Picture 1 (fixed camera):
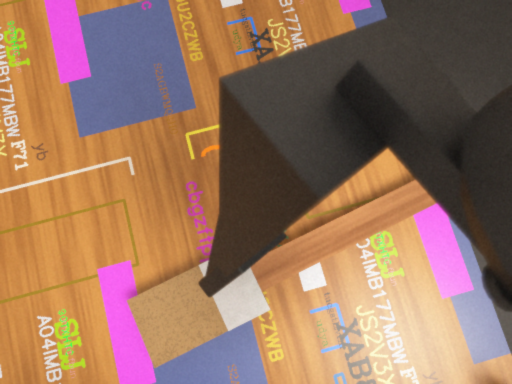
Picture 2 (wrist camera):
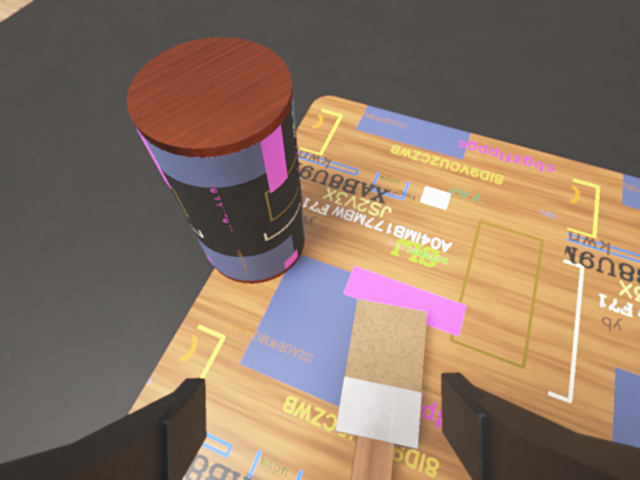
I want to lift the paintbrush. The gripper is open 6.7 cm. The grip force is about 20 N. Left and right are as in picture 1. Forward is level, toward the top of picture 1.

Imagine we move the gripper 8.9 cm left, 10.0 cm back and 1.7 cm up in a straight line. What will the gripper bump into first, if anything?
The can
